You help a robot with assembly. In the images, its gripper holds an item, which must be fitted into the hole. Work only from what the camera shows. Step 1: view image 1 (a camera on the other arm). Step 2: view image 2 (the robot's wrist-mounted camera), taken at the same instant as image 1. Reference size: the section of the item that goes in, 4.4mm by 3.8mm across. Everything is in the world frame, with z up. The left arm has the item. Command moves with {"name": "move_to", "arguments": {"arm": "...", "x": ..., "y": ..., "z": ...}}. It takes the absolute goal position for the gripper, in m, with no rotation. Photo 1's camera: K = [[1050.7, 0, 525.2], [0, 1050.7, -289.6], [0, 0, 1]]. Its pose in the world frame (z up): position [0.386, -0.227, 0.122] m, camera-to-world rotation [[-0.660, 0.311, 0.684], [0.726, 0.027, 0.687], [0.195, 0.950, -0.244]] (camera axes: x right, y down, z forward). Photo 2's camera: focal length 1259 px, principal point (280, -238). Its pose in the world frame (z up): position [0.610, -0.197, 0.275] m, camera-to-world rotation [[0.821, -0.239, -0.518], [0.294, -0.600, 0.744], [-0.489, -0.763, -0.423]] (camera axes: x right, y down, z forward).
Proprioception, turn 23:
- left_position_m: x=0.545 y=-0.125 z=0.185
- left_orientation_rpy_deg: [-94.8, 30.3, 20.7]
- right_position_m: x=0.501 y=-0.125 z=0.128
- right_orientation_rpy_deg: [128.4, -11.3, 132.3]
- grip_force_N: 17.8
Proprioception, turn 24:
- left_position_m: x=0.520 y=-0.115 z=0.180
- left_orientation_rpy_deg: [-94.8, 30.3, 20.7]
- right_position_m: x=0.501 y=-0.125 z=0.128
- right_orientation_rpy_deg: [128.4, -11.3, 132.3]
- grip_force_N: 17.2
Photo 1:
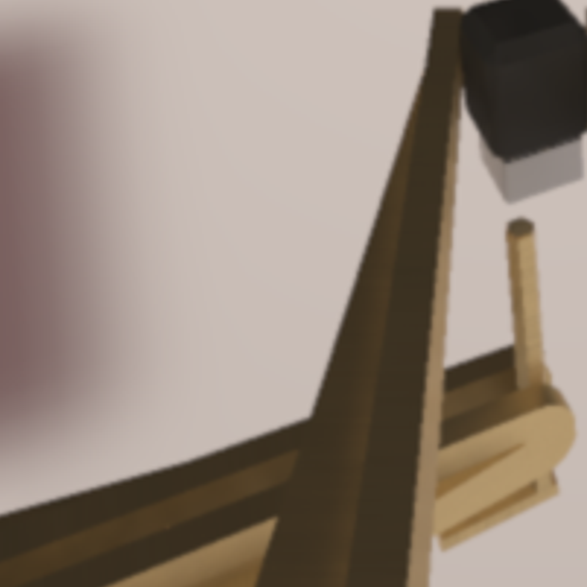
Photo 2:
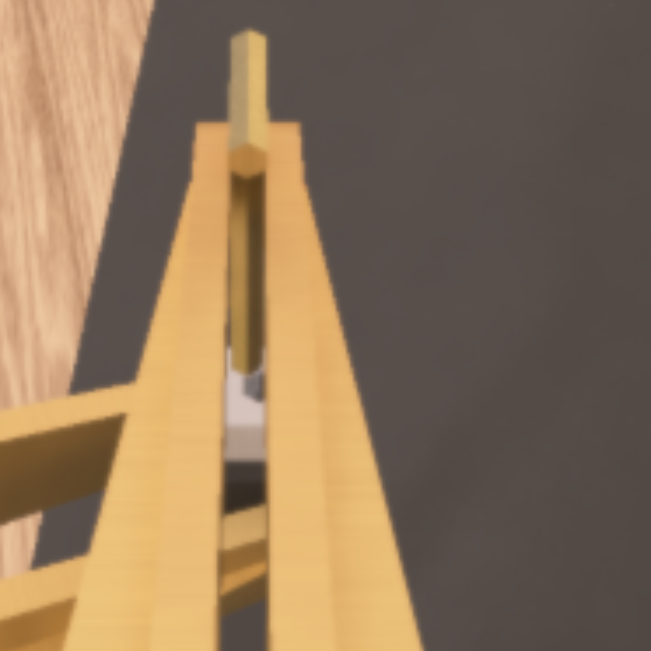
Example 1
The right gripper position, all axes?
x=0.501 y=-0.125 z=0.128
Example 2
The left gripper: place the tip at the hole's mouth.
{"name": "move_to", "arguments": {"arm": "left", "x": 0.517, "y": -0.114, "z": 0.173}}
